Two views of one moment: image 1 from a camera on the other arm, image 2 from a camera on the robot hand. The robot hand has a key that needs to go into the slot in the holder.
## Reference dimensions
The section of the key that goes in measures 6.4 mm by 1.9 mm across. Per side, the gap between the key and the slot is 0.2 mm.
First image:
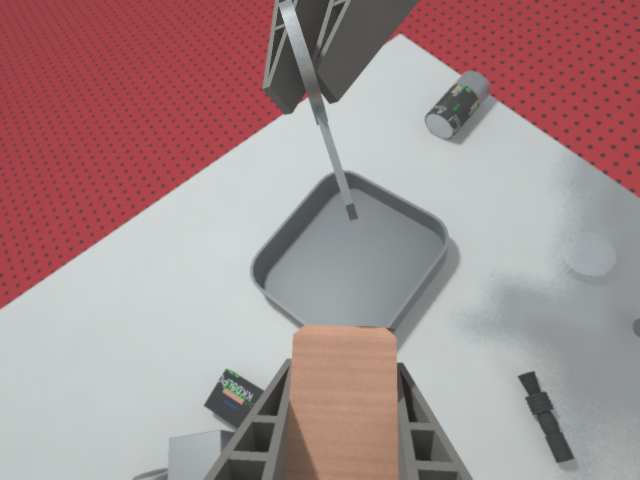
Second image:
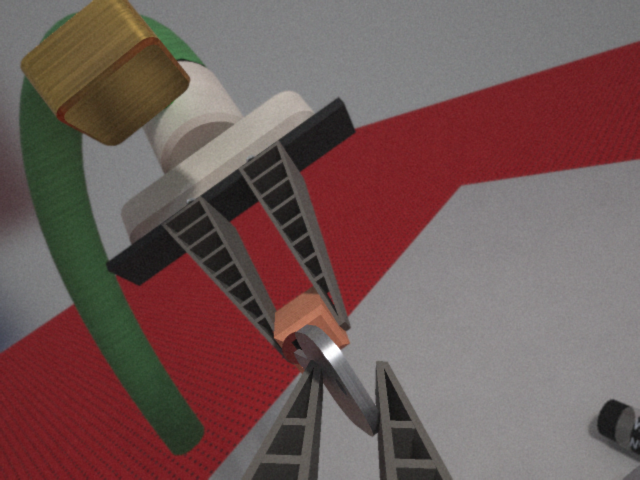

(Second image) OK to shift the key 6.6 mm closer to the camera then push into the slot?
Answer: No. That move goes the wrong way. Swing the key's tail end 11 degrees left and 18 degrees farther from the camera, pivoting on its tip. Twist it 4 degrees counterclockwise, as seen from its tail end. Shift the key 6.6 mm farther from the camera. Then push it straight in.
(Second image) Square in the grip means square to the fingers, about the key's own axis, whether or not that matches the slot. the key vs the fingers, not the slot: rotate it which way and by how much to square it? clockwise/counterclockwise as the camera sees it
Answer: clockwise, 34°
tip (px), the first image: [354, 219]
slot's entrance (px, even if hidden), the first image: [366, 329]
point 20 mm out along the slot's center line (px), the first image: [367, 242]
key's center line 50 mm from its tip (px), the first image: [290, 22]
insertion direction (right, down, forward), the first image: [-0.04, 0.96, -0.29]
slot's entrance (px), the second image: [299, 347]
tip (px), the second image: [300, 358]
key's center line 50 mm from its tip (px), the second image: [353, 386]
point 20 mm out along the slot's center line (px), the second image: [302, 374]
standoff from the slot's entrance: 23.4 mm
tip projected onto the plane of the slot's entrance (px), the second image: [297, 330]
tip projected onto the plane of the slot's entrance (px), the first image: [352, 326]
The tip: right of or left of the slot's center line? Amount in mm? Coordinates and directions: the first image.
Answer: left, 3.0 mm
